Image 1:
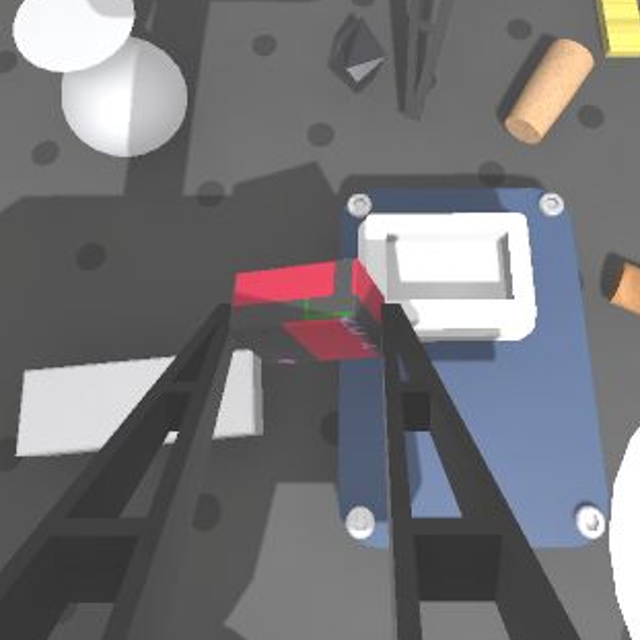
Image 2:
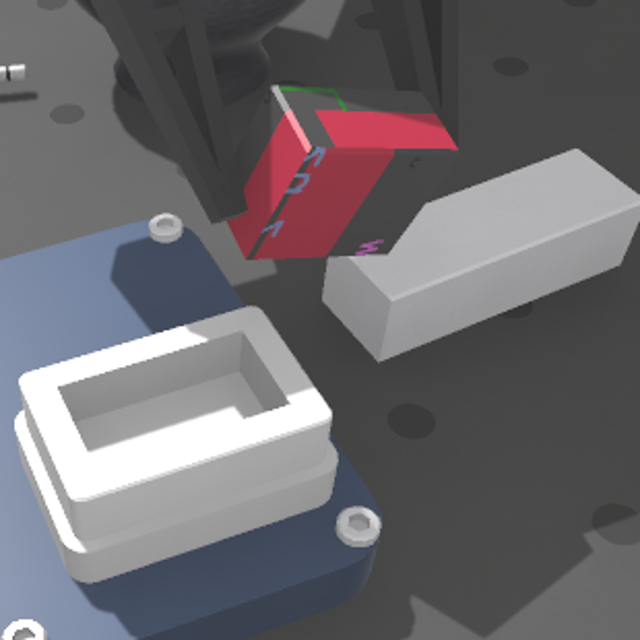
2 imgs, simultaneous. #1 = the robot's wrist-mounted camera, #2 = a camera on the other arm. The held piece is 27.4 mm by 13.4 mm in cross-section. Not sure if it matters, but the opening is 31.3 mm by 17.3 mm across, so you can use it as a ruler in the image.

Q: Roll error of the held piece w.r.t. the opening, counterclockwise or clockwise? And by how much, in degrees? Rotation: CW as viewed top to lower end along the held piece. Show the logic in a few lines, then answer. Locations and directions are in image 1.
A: Across its lower end, its midline runs from (275, 337) to (383, 327)
Matched to the opening, that would run from (275, 337) to (383, 327)
So it's rolled about 0°
=> 0°
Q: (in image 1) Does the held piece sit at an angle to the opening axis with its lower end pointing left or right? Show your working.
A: Lower end at (328, 332)
20 mm back along its center line: (294, 297)
If it were straight, that would be at (323, 315)
The difference has a component of 29.8 px left
At about 4.92 px/mm, that's 29.8 / 4.92 = 6.1 mm
Its top leans asin(6.1 / 20) = 18° that way, so its lower end points right
=> Right
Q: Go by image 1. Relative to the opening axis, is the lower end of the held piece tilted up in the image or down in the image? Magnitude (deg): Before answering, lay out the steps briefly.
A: Lower end at (328, 332)
20 mm back along its center line: (294, 297)
If it were straight, that would be at (323, 315)
The difference has a component of 19.9 px up in the image
At about 4.95 px/mm, that's 19.9 / 4.95 = 4.0 mm
Its top leans asin(4.0 / 20) = 12° that way, so its lower end points down in the image
=> 12° down
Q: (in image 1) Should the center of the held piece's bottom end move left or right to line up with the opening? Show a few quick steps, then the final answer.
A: Lower end at (328, 332), opening at (448, 265)
Gap along the axis ≈ 8.9 mm
Pushed straight in, it lands at (329, 338)
Its miss has a component of 120.0 px left
Scale that way ≈ 4.07 px/mm
Offset = 120.0 / 4.07 = 29.5 mm
=> Right
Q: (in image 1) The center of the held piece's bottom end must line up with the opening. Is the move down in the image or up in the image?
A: Up
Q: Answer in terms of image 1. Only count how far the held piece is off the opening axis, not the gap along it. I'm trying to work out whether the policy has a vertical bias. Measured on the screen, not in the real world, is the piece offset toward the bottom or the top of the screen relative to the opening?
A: Bottom
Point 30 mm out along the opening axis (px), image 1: (465, 228)
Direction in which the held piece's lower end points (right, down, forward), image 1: [0.31, 0.55, 0.77]
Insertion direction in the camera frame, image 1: [0.00, 0.40, 0.92]
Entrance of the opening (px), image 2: (171, 395)
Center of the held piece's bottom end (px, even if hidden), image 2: (300, 228)
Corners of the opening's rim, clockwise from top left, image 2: (56, 386), (242, 330), (290, 404), (94, 466)
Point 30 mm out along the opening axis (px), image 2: (170, 234)
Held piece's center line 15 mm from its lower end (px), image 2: (346, 154)
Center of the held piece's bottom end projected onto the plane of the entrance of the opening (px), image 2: (295, 272)
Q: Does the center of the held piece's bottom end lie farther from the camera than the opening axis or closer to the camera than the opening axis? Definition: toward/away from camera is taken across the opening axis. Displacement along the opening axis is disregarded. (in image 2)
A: Farther
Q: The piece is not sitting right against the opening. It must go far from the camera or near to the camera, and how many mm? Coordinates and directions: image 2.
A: Near to the camera, by 29.2 mm.
